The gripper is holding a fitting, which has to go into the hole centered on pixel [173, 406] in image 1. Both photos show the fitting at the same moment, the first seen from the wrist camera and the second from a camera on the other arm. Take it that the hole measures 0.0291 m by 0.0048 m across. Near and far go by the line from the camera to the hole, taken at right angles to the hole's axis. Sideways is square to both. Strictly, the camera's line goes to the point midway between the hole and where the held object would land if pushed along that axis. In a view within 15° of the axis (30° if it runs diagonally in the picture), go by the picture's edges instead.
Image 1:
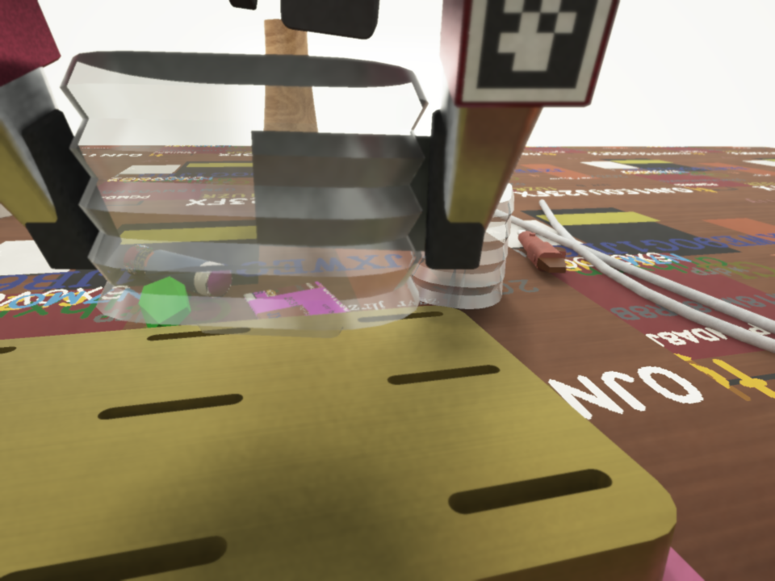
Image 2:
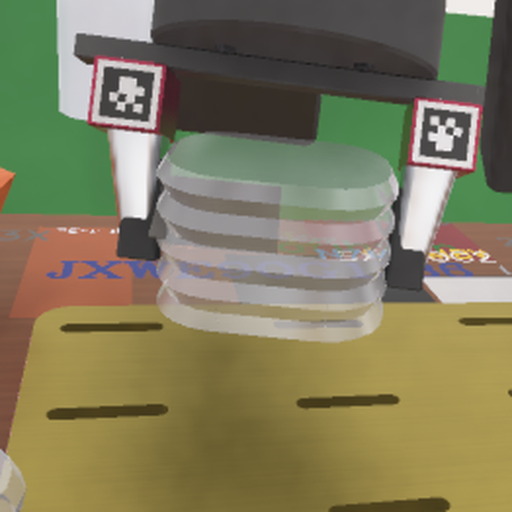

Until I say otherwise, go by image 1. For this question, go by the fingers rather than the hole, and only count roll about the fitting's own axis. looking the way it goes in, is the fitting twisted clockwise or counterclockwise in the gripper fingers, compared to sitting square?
clockwise
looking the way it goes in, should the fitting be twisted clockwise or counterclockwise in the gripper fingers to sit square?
counterclockwise
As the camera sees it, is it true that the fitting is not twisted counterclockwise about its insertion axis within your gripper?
Yes
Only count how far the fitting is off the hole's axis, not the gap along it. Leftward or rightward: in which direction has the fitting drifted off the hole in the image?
Rightward
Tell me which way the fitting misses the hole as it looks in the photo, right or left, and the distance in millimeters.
Right, 20.4 millimeters
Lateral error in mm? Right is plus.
20.4 mm
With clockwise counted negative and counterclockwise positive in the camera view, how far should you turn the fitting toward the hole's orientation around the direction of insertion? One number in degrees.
+16°
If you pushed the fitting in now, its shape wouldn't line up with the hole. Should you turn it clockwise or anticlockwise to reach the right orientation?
Turn it anticlockwise.
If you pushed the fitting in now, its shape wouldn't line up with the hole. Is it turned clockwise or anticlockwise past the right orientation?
It's turned clockwise past it.
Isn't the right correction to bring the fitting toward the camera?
No
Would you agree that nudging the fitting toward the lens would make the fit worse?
Yes
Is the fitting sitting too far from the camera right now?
No
